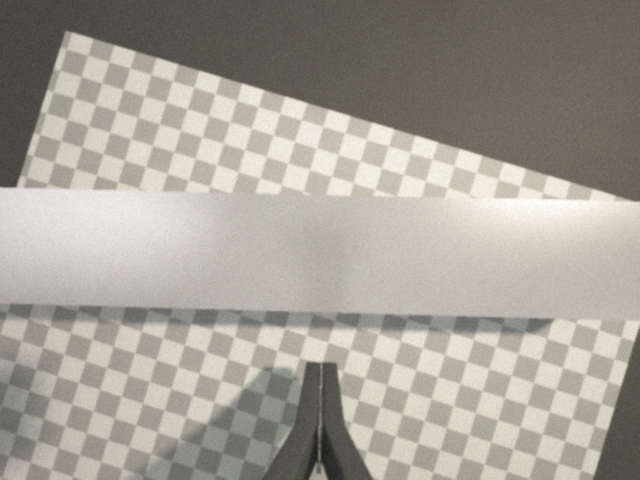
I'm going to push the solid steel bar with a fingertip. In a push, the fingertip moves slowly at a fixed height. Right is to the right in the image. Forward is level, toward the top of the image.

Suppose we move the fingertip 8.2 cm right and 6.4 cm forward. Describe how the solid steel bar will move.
It slides, and turns counterclockwise by about 20° (seen from above).
